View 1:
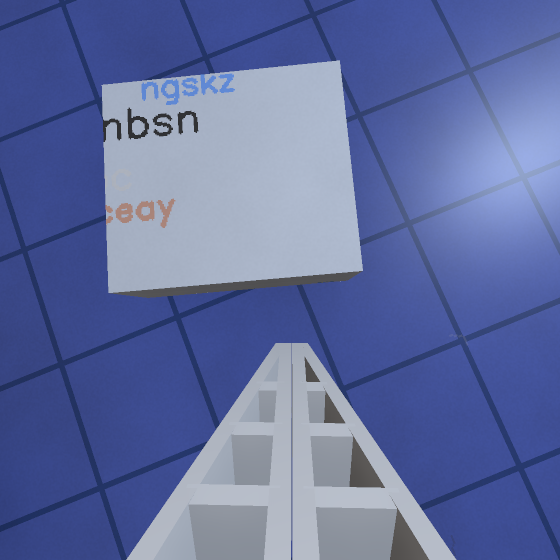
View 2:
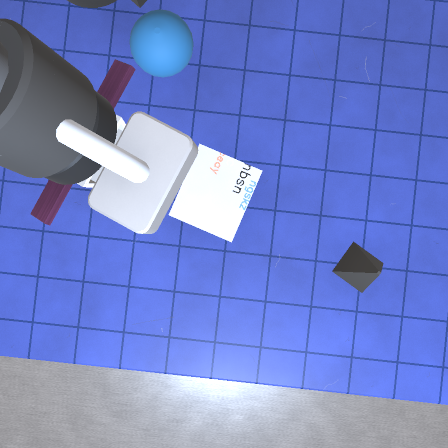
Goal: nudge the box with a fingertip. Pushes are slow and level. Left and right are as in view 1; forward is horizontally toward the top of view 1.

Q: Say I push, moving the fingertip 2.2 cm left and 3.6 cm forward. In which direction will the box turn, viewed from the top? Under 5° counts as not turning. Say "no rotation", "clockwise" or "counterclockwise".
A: clockwise

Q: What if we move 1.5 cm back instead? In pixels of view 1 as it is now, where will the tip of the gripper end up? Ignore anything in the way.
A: [292, 425]
